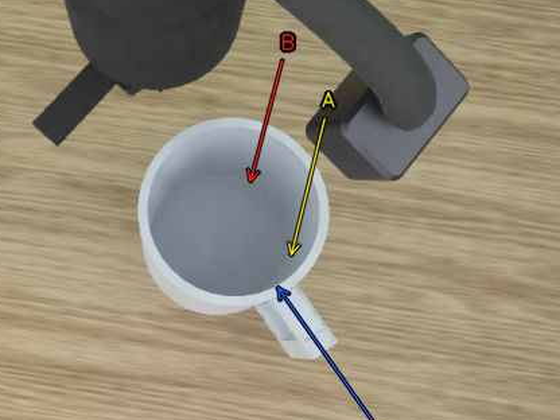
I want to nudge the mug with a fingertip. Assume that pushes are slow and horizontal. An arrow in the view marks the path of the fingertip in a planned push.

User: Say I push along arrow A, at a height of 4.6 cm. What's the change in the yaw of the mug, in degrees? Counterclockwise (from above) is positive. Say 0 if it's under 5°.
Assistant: -32
